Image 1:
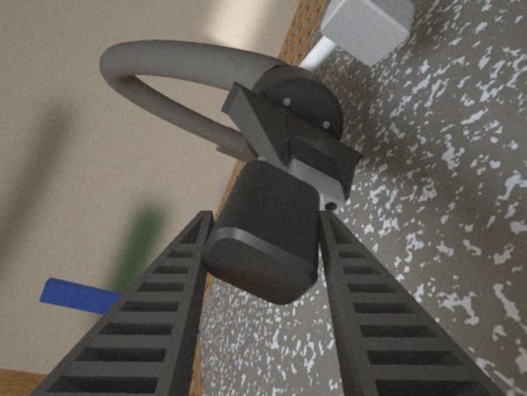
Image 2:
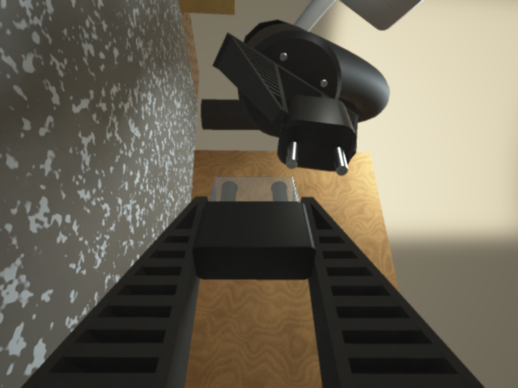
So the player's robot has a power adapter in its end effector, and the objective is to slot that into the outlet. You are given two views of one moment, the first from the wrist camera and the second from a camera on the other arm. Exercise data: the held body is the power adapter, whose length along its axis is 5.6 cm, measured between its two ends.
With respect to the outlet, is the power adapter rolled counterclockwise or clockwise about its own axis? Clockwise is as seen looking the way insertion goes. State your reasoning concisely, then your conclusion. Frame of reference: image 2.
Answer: Across its tip, its midline runs from (286, 164) to (347, 172)
Matched to the outlet, that would run from (285, 165) to (348, 170)
So it's rolled about 4° counterclockwise
=> counterclockwise
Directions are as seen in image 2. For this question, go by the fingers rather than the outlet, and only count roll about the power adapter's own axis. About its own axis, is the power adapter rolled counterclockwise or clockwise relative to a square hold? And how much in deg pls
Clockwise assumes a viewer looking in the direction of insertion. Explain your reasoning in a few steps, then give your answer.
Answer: Across its tip, its midline runs from (286, 164) to (347, 172)
Square in the fingers, that would run from (291, 152) to (341, 183)
So it's rolled about 27° clockwise
=> clockwise, 27 degrees
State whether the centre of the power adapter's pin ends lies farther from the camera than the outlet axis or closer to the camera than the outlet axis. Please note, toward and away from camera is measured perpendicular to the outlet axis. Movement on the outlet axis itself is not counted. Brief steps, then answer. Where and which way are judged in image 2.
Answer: Image 2: tip at (316, 168), outlet at (254, 188)
Image 1: tip at (281, 170), outlet at (314, 199)
Let g be the gap along the axis, d the offset away from image 2's camera, and s the offset to the right in image 2
s ≈ 24.5 mm
In image 2 it looks 7.6 mm out along the axis: 0.56 g - 0.81 d + 0.17 s = 7.6
In image 1 it looks -14.2 mm out along the axis: 0.66 g + 0.44 d - 0.61 s = -14.2
Solving: g = 2.7 mm, d = -2.4 mm
=> closer
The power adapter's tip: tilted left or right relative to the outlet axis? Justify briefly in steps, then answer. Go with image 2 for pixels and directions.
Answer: Tip at (316, 168)
50 mm back along its center line: (313, 120)
If it were straight, that would be at (299, 120)
The difference has a component of 14.0 px right
At about 1.94 px/mm, that's 14.0 / 1.94 = 7.2 mm
Its tail end leans asin(7.2 / 50) = 8° that way, so its tip points left
=> left
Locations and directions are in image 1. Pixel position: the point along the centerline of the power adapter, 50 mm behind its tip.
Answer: (260, 256)
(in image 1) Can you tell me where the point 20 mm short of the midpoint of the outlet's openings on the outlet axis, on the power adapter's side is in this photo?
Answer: (319, 229)
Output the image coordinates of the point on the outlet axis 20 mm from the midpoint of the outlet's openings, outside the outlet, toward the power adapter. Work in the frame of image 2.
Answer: (254, 162)
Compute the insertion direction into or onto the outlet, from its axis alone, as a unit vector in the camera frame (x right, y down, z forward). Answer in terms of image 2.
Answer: [0.00, 0.57, -0.82]
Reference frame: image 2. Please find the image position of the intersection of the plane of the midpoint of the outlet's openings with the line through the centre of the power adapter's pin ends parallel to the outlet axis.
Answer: (318, 171)
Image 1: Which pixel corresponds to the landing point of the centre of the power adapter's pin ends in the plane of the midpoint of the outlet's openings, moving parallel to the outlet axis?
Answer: (281, 167)
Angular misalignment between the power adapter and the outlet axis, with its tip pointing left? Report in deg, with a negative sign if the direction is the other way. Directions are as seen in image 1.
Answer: -7
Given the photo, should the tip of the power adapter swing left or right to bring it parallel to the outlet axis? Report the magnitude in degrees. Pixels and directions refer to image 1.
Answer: left, 7 degrees
